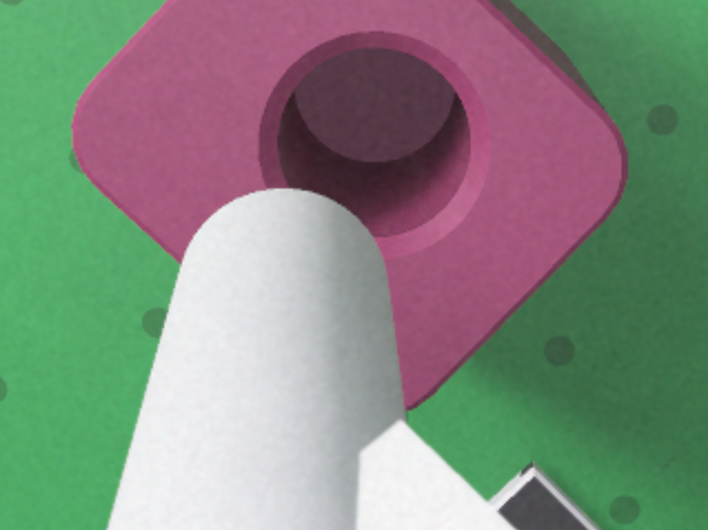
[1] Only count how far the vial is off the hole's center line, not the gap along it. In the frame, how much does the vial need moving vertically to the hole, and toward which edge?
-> 8 mm, toward the top edge

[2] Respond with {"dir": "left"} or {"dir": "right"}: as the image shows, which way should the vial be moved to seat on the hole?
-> {"dir": "right"}

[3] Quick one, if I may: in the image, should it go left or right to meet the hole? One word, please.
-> right

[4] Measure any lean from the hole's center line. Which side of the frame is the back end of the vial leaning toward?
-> Right
